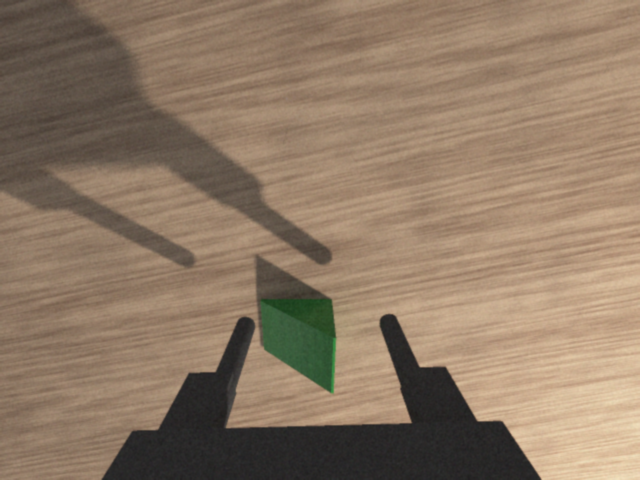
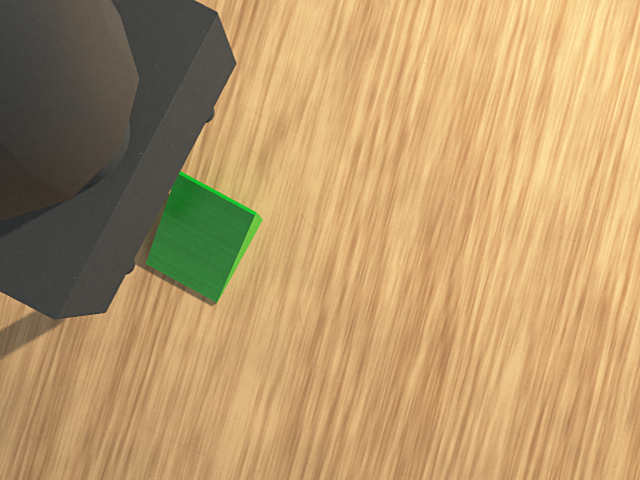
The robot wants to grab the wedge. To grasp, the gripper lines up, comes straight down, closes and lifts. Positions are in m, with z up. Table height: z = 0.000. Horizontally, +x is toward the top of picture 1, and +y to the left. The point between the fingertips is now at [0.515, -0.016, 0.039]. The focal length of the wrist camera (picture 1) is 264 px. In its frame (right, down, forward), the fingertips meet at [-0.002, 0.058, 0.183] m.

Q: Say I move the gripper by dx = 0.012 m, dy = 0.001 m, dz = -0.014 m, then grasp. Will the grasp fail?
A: Yes

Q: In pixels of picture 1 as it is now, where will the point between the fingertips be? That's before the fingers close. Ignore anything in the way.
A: [316, 298]

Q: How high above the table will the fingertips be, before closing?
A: 0.025 m

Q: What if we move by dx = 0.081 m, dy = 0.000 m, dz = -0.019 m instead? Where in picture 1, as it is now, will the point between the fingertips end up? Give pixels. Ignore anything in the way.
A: [316, 201]

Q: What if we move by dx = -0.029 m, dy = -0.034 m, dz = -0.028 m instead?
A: [358, 329]

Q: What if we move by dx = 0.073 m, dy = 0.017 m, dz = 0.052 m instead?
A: [277, 259]

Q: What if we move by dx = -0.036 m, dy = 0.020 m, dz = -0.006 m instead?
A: [290, 358]
